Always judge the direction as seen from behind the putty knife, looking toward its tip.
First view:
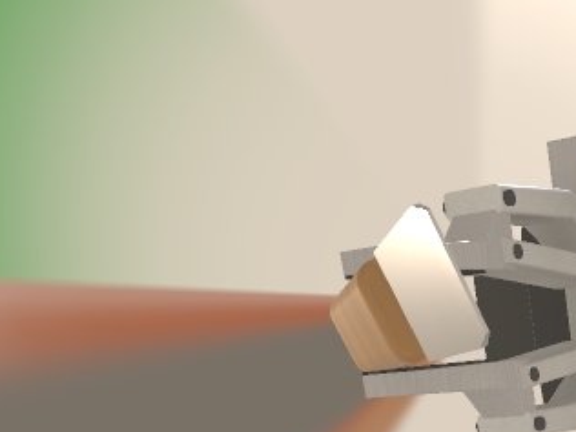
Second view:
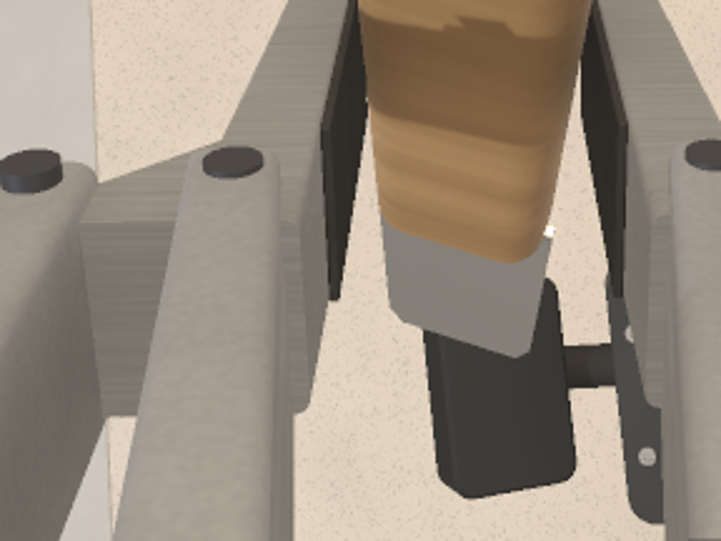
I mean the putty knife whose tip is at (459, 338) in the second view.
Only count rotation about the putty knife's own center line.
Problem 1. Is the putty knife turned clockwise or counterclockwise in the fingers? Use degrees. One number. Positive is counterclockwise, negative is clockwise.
-19
